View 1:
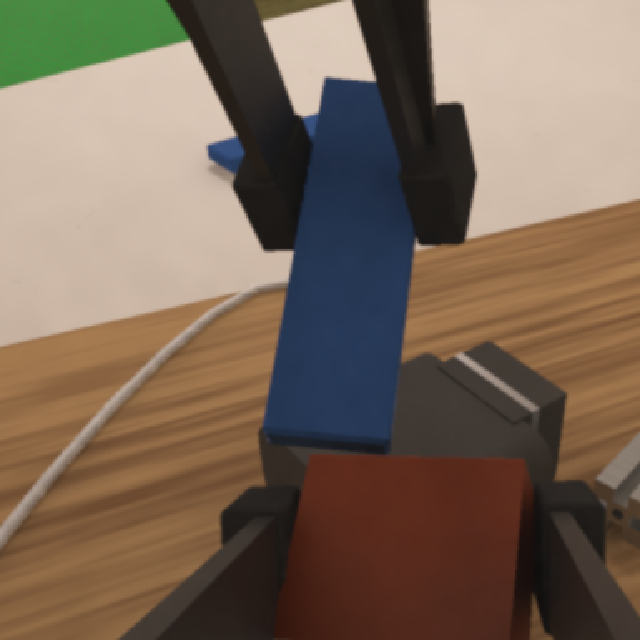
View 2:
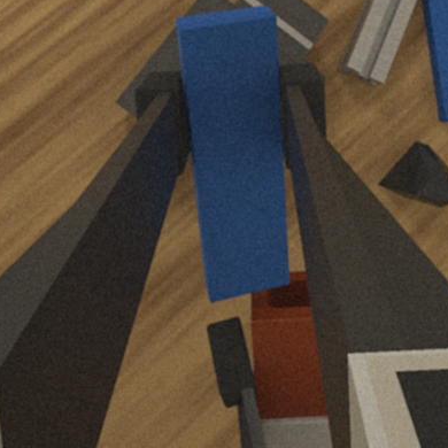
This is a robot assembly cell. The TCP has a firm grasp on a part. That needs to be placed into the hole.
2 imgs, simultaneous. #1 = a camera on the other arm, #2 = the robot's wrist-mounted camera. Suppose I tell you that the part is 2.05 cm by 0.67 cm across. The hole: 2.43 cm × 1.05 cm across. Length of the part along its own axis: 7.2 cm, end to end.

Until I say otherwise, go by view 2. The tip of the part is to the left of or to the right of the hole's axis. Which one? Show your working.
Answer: Tip at [247, 286], hole at [314, 292]
Gap along the axis ≈ 5.0 mm
Pushed straight in, it lands at [248, 303]
Its miss has a component of 66.4 px to the left
Scale that way ≈ 3.91 px/mm
Offset = 66.4 / 3.91 = 17.0 mm
So: left
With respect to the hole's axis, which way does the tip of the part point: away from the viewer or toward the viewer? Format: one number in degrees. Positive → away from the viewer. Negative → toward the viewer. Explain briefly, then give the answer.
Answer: If it were straight, the part would be seen about 54° from end-on
It's seen about 47° from end-on
Its rear end leans 54 - 47 = 7° toward the viewer, so its tip points away from the viewer
So: +7
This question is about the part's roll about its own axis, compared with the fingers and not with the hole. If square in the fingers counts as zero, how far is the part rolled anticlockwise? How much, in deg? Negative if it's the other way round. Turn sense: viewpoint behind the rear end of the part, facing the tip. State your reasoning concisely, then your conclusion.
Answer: Across its tip, its midline runs from [210, 295] to [284, 277]
Square in the fingers, that would run from [209, 288] to [286, 284]
So it's rolled about 14° anticlockwise
So: +14
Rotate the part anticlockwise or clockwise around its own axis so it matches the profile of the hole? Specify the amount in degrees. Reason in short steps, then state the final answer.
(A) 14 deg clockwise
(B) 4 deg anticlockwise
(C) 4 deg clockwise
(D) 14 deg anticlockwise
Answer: Across its tip, its midline runs from [210, 295] to [284, 277]
Matched to the hole, that would run from [209, 288] to [286, 284]
So it's rolled about 14° anticlockwise
So: A
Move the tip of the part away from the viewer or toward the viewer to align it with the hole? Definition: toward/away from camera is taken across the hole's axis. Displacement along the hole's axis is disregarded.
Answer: away
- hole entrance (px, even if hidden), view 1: [428, 482]
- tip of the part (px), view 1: [326, 444]
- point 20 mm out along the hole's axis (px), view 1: [443, 375]
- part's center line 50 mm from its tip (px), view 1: [364, 188]
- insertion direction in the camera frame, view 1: [-0.12, 0.87, -0.48]
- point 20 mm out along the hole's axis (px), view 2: [311, 222]
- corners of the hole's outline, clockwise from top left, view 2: [267, 282], [358, 277], [365, 303], [268, 308]
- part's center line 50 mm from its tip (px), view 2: [233, 109]
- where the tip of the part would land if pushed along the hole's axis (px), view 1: [321, 472]
